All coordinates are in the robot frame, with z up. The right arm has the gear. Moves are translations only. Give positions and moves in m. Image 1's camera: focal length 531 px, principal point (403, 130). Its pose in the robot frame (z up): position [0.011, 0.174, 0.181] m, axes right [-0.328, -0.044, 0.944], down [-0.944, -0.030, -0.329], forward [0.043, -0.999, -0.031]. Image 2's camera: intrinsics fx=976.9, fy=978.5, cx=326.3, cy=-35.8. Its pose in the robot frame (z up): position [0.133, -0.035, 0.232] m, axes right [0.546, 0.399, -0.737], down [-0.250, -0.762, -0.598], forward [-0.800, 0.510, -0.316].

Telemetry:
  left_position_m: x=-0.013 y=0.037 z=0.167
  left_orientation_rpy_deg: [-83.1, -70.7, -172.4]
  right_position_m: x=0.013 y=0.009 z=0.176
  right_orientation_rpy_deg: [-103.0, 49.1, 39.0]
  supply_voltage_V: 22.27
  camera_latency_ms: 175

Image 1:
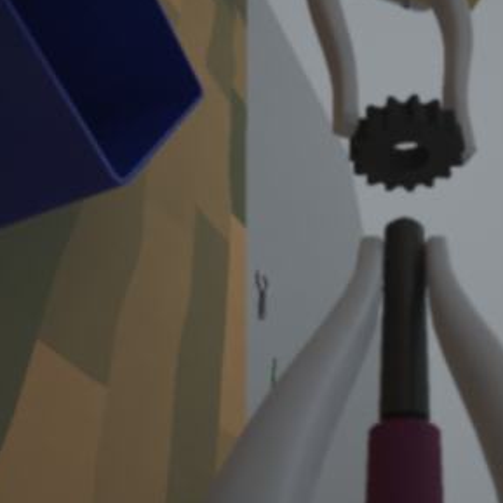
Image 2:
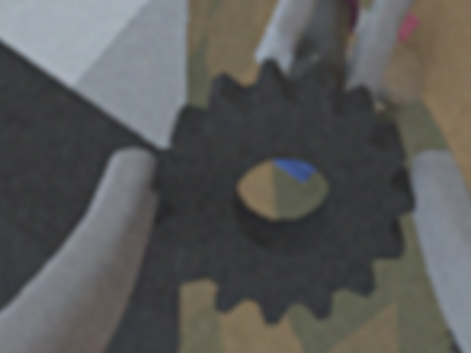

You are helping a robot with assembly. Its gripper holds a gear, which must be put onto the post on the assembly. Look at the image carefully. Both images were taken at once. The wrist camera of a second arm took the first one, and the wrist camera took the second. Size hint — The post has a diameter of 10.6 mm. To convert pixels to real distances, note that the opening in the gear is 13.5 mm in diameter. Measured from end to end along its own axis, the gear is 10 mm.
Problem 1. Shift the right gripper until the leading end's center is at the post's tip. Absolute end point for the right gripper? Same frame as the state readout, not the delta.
x=-0.003 y=0.031 z=0.170

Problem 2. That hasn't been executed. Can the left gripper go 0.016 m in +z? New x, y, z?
x=-0.013 y=0.037 z=0.183
